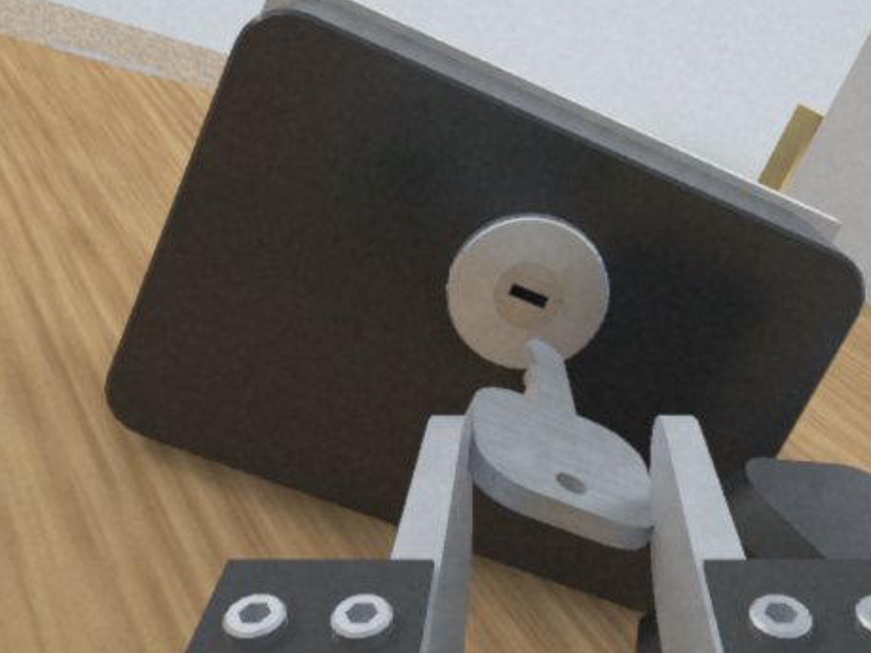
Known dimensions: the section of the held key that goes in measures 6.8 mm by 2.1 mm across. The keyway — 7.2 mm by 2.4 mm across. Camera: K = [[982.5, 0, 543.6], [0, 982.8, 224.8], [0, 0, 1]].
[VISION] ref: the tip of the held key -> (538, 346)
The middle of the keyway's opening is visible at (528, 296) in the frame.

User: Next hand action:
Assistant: It's lined up and straight, so guide it straight in.
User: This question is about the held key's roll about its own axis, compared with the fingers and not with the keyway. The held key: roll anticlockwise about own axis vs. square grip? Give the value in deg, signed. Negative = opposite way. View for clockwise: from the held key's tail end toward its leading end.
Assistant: -25.1
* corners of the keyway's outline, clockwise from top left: (513, 282), (549, 297), (543, 309), (507, 294)
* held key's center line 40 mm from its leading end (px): (563, 481)
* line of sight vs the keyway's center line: 20.9°
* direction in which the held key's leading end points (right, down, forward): [-0.08, -0.28, 0.96]
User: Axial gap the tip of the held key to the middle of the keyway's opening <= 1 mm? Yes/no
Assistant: no
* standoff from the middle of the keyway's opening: 22.9 mm
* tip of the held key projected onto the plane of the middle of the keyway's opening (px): (528, 295)
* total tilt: 0.4°
